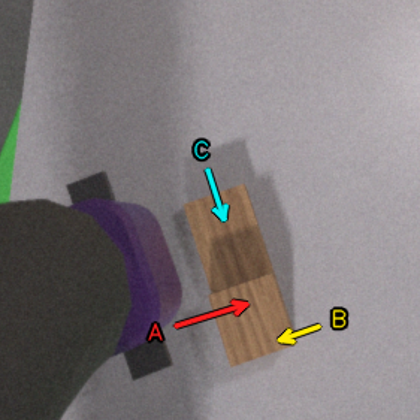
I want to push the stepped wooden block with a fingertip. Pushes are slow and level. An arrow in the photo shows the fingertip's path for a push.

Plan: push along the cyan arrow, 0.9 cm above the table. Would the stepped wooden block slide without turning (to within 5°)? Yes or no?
Yes
